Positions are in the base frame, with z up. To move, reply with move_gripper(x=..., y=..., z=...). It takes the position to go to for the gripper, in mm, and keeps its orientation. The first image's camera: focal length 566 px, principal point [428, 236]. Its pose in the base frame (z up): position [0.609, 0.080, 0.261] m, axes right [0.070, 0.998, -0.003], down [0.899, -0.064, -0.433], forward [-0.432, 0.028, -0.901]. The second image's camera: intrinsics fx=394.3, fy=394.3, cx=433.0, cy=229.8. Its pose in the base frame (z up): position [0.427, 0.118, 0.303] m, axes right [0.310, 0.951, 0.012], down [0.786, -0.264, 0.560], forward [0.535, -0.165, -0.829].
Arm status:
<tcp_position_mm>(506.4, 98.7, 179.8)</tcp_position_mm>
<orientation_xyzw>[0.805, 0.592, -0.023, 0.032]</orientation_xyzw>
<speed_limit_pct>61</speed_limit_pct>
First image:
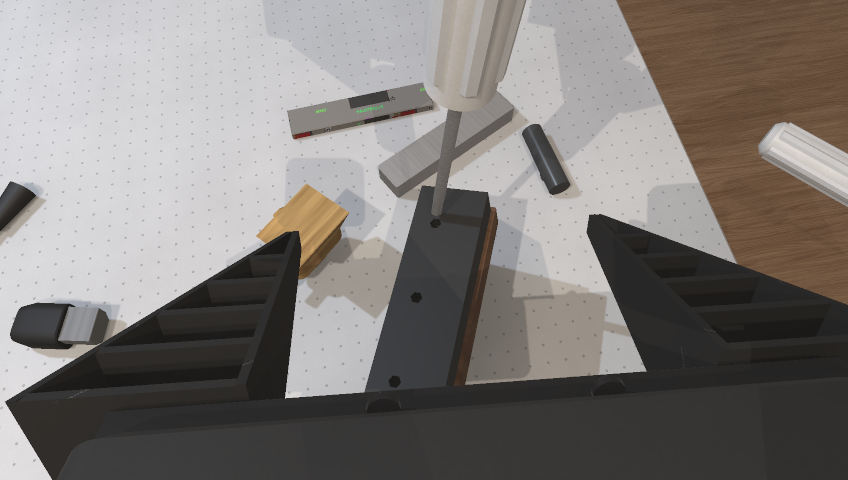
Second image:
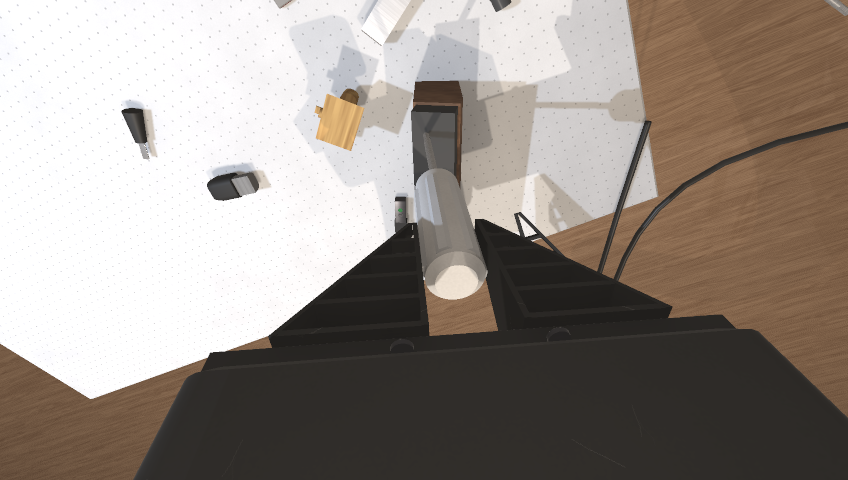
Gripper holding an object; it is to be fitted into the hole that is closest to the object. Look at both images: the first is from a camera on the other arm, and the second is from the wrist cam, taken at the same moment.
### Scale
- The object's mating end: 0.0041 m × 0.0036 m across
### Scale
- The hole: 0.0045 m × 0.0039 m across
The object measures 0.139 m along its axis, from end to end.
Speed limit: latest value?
61%
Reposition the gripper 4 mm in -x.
move_gripper(x=502.4, y=98.7, z=179.8)
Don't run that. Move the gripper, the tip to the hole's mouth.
move_gripper(x=509.5, y=98.2, z=176.5)
